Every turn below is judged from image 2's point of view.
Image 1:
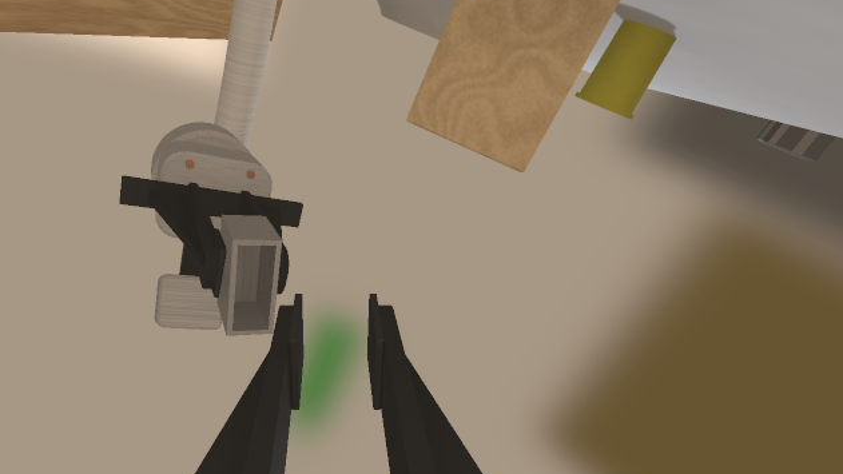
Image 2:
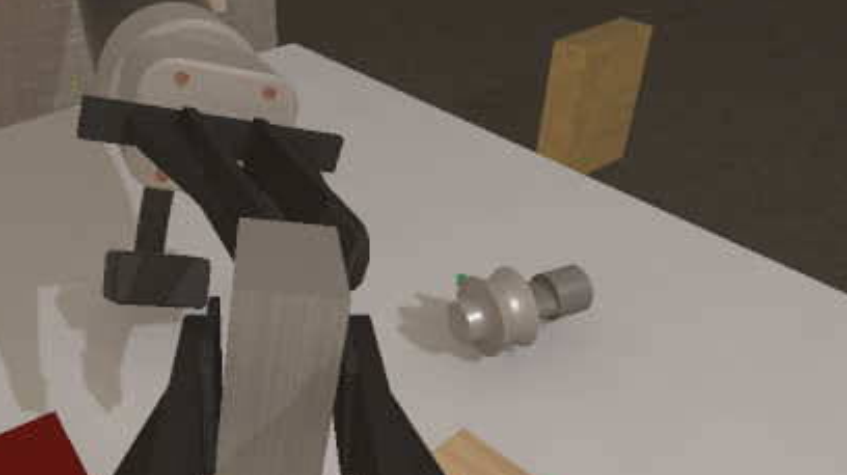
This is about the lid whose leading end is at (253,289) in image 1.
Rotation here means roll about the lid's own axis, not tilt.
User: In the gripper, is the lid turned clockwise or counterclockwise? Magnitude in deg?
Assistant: Clockwise, 6 degrees
